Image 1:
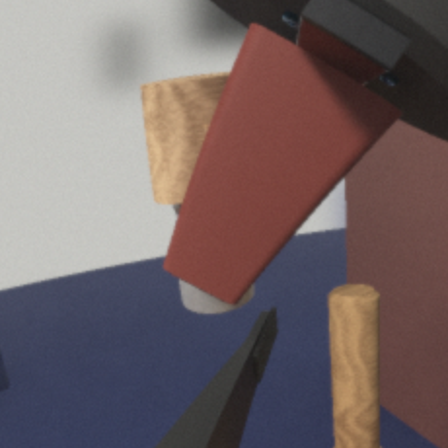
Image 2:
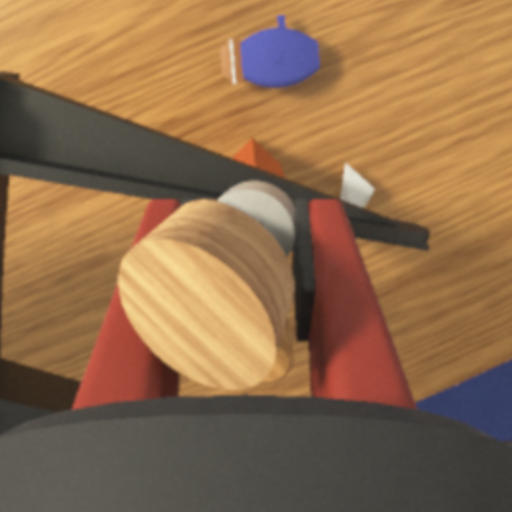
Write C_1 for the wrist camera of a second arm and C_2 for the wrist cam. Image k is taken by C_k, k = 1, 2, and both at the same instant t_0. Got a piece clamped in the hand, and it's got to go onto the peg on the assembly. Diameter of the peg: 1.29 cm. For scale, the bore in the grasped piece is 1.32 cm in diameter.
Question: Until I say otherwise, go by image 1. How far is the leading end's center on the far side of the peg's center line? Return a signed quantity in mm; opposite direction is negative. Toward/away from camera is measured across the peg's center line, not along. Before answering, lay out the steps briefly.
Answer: Image 1: leading end at (218, 296), peg at (353, 290)
Image 2: leading end at (256, 222), peg at (266, 362)
Let g be the gap along the axis, d the offset away from image 1's camera, and s the offset to the right in image 1
s ≈ -33.3 mm
In image 1 it looks -0.5 mm out along the axis: 0.95 g + 0.3 d + 0.04 s = -0.5
In image 2 it looks -0.1 mm across the axis (right is positive): 1.0 d - 0.06 s = -0.1
Solving: g = 1.5 mm, d = -2.1 mm
=> -2.1
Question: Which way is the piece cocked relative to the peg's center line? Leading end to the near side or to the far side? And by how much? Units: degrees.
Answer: far side, 10°
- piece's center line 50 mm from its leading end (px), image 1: (195, 84)
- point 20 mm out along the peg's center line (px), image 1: (352, 210)
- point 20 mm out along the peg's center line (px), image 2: (269, 407)
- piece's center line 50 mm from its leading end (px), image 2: (199, 312)
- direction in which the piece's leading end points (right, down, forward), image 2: [0.17, -0.20, 0.96]
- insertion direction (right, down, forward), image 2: [0.00, -0.21, 0.98]
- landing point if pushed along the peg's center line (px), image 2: (255, 220)
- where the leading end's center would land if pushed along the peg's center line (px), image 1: (219, 302)
